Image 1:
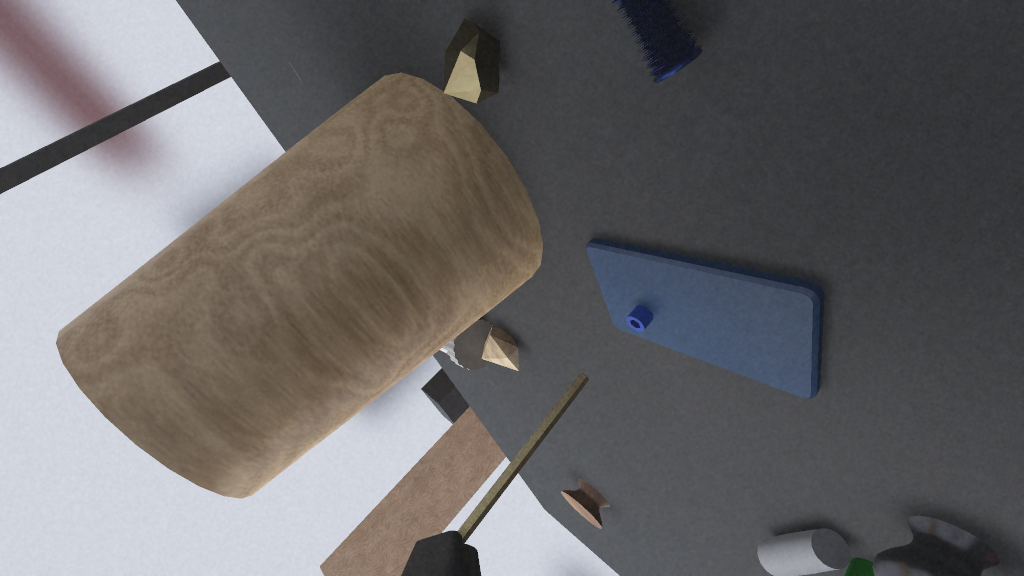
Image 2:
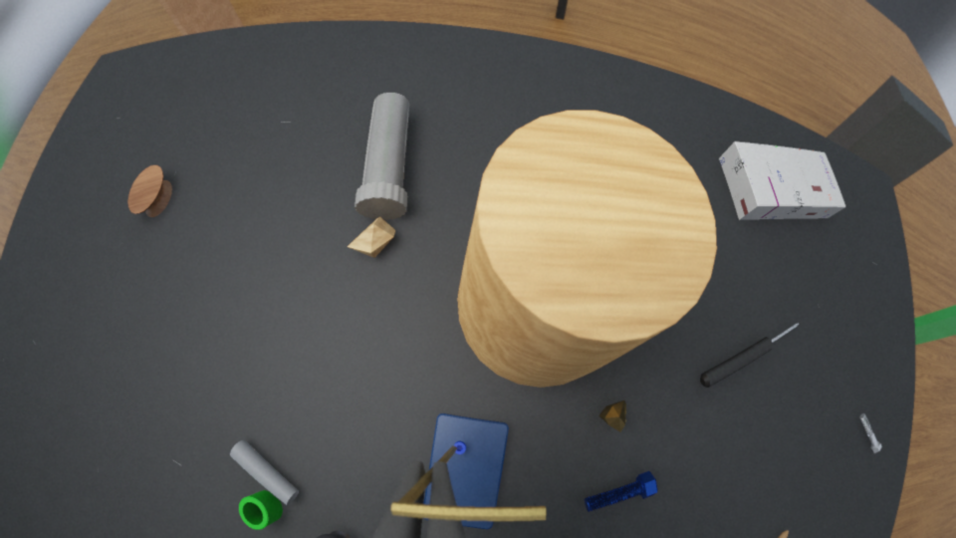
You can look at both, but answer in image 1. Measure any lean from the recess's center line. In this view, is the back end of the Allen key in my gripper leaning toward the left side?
No

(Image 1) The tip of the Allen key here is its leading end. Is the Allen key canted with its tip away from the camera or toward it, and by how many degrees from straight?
Tip toward the camera, 3°

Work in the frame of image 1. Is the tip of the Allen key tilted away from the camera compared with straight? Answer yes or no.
no

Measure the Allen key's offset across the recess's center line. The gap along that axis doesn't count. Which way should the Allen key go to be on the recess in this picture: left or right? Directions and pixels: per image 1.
right

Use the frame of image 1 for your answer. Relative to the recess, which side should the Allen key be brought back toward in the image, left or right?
Right

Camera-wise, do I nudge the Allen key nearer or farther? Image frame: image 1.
nearer

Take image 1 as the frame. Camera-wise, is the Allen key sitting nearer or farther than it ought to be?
farther
